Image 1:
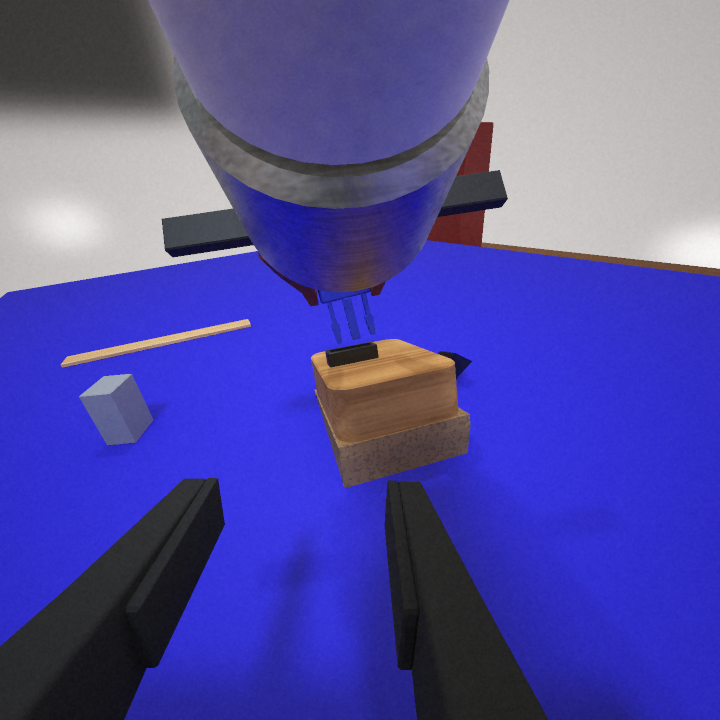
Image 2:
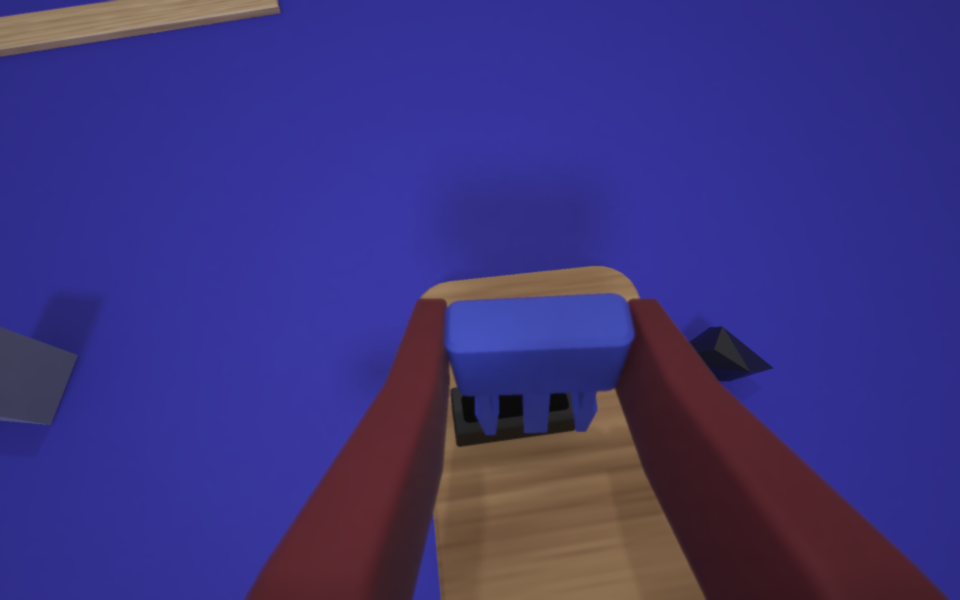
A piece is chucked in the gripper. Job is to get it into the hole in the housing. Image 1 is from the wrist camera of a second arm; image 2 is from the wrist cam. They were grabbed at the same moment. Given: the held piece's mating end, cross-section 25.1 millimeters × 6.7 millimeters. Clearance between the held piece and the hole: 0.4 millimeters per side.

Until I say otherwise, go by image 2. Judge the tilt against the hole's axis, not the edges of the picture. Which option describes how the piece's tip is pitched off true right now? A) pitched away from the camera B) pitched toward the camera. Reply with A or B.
A

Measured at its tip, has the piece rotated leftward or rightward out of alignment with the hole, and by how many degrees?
Rightward, 5°

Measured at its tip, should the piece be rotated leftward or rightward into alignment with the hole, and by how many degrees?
Leftward, 5°

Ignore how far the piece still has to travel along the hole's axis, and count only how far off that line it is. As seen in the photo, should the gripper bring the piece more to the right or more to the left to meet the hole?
It should bring it more to the left.

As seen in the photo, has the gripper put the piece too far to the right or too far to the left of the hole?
It has put it too far to the right.

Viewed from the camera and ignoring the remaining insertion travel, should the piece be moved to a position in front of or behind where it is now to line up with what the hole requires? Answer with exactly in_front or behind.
behind

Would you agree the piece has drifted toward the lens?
Yes

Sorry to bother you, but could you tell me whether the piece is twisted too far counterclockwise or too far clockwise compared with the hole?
Clockwise
